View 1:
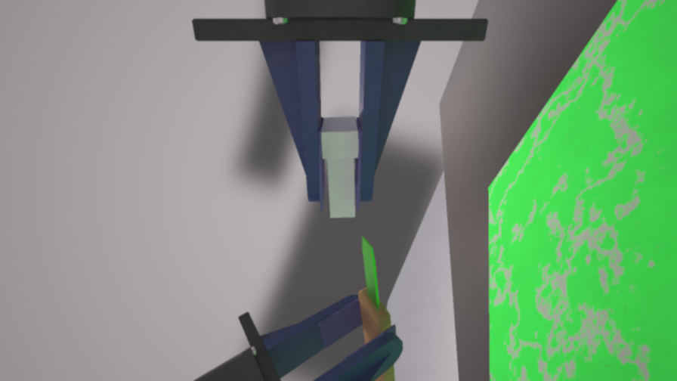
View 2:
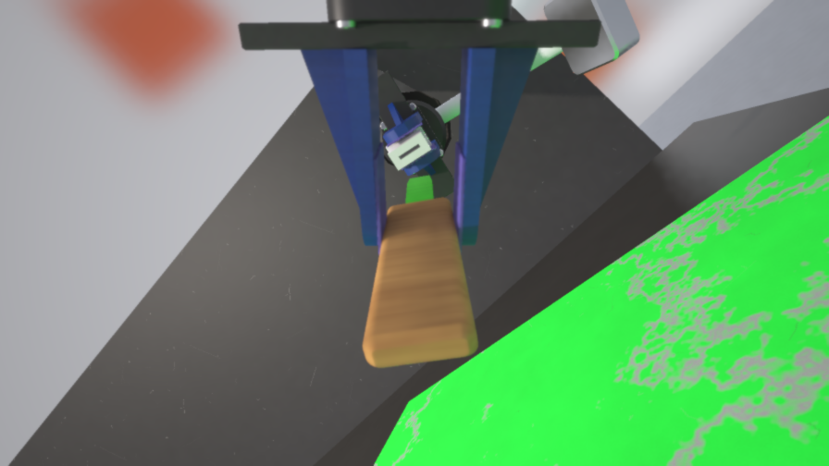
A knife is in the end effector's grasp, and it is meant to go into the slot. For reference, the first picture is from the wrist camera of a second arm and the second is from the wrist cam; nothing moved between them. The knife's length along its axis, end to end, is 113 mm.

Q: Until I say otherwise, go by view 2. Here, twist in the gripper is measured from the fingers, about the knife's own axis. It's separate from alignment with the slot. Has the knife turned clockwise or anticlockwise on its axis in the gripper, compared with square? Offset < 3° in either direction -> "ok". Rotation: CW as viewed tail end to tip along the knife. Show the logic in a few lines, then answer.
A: Across its tip, its midline runs from x=409, y=179 to x=429, y=175
Square in the fingers, that would run from x=409, y=177 to x=429, y=177
So it's rolled about 10° anticlockwise
Answer: Anticlockwise
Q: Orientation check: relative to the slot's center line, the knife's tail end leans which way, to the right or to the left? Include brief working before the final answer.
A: Tip at x=419, y=177
50 mm back along its center line: x=419, y=222
If it were straight, that would be at x=424, y=204
The difference has a component of 4.7 px to the left
At about 2.98 px/mm, that's 4.7 / 2.98 = 1.6 mm
Its tail end leans asin(1.6 / 50) = 2° that way, so its tip points to the right
Answer: Left
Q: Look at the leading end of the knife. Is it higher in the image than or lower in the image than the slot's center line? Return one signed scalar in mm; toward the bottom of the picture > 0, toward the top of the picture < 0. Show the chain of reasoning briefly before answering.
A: Tip at x=419, y=177, slot at x=409, y=151
Gap along the axis ≈ 18.8 mm
Pushed straight in, it lands at x=418, y=170
Its miss has a component of 18.9 px toward the bottom of the picture
Scale that way ≈ 2.03 px/mm
Offset = 18.9 / 2.03 = 9.3 mm
Answer: +9.3
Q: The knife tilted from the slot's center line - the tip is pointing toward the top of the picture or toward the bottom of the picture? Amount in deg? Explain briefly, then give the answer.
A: Tip at x=419, y=177
50 mm back along its center line: x=419, y=222
If it were straight, that would be at x=424, y=204
The difference has a component of 18.1 px toward the bottom of the picture
At about 2.87 px/mm, that's 18.1 / 2.87 = 6.3 mm
Its tail end leans asin(6.3 / 50) = 7° that way, so its tip points toward the top of the picture
Answer: Up, 7°
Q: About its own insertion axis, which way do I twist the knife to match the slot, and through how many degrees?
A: Counterclockwise, through 22 degrees.
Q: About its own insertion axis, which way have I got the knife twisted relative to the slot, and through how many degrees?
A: Clockwise, through 22 degrees.
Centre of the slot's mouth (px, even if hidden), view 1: x=342, y=205
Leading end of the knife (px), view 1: x=367, y=241
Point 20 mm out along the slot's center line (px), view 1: x=344, y=246
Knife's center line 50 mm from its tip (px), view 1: x=375, y=316
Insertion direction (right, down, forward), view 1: [-0.04, -0.91, -0.42]
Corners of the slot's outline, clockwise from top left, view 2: x=398, y=156, x=418, y=143, x=420, y=147, x=400, y=159
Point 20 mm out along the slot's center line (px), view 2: x=409, y=157
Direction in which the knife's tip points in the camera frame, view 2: [0.01, -0.43, 0.90]
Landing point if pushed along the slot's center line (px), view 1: x=367, y=203
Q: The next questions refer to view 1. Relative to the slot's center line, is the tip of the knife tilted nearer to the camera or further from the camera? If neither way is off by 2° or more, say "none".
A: Nearer
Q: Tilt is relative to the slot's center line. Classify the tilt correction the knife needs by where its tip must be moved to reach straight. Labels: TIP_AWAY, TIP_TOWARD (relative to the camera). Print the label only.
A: TIP_AWAY
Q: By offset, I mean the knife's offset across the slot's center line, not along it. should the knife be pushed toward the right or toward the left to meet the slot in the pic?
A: toward the left
